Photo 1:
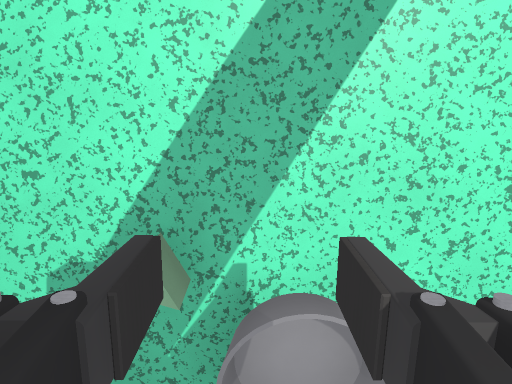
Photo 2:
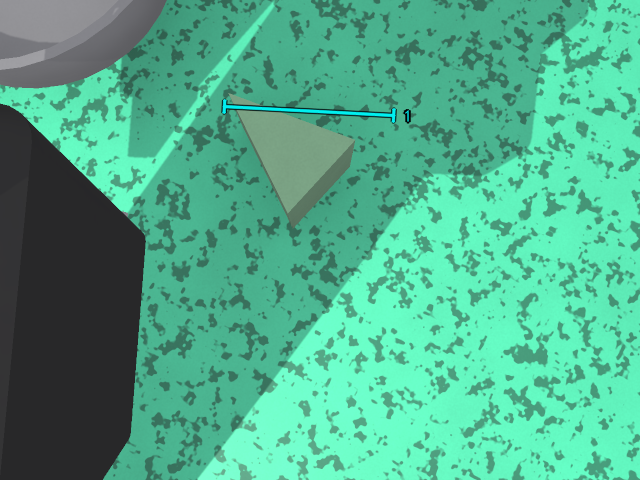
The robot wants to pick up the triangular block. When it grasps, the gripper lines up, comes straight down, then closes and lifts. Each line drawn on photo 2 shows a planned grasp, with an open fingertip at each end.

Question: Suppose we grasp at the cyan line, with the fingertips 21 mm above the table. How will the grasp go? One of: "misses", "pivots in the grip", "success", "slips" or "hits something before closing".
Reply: success
